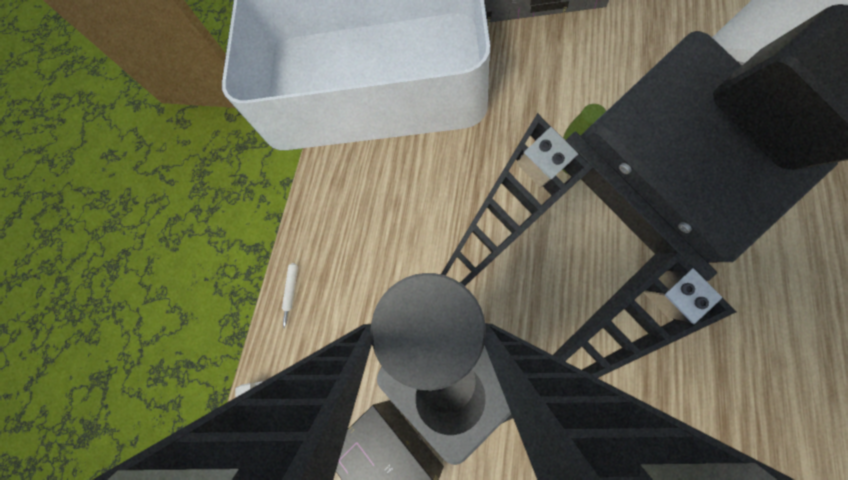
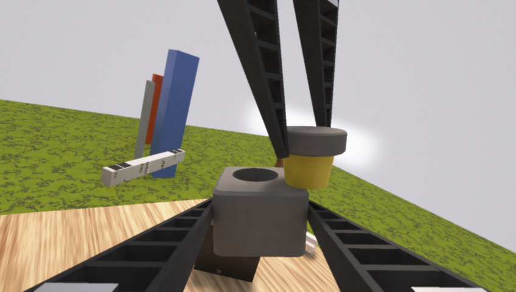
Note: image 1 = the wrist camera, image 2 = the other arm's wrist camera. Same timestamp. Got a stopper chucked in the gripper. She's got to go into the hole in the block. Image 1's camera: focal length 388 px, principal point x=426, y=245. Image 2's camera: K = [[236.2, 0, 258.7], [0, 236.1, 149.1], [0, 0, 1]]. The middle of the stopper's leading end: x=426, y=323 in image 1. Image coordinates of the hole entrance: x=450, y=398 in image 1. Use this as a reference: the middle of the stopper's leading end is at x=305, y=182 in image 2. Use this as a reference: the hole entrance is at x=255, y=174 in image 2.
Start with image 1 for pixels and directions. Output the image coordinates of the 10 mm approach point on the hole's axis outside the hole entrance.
x=452, y=405

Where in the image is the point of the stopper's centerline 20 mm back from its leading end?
x=427, y=327

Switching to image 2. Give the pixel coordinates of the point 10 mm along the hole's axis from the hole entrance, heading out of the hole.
x=255, y=159

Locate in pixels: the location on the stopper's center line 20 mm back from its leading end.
x=308, y=148

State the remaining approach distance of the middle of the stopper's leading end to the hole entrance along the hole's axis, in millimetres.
0.1 mm

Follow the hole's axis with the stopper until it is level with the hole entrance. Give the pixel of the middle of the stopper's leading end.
x=305, y=182

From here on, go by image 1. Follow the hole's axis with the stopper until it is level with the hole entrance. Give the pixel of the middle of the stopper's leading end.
x=426, y=323

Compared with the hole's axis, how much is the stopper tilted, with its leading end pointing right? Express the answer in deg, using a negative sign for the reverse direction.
0

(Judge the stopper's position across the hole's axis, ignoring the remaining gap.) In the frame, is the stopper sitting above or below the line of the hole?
Above

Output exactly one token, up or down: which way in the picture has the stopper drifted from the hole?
up
